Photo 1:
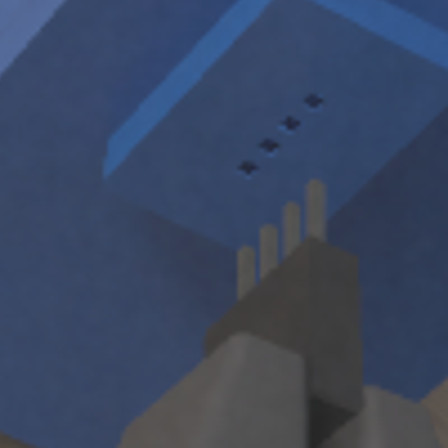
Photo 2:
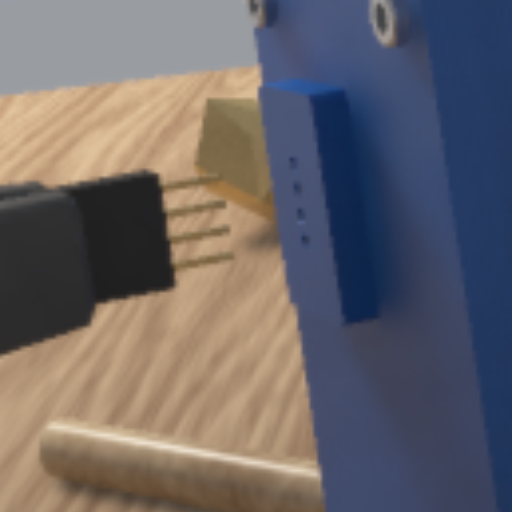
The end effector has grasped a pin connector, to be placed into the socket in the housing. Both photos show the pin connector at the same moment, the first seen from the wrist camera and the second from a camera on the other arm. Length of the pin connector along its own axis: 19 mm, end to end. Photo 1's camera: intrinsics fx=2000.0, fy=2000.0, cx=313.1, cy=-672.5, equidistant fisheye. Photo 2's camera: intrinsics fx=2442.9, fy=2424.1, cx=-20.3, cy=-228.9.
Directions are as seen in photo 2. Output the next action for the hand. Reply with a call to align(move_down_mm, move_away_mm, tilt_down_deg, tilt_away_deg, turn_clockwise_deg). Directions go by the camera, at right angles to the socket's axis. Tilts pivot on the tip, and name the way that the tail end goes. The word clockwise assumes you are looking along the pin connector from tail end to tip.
align(0.0, 0.0, 0, 0, 0)
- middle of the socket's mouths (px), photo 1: (280, 137)
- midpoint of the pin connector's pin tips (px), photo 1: (280, 217)
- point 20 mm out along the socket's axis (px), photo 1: (280, 366)
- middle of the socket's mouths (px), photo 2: (299, 202)
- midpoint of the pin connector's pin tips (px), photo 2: (226, 216)
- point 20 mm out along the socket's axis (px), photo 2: (102, 239)
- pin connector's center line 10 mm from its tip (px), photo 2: (127, 235)
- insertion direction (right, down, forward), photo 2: [0.96, -0.14, 0.24]
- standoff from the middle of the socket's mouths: 7.5 mm
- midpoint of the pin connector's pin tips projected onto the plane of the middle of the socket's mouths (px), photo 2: (299, 202)
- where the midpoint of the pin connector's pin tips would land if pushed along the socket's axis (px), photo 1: (280, 137)
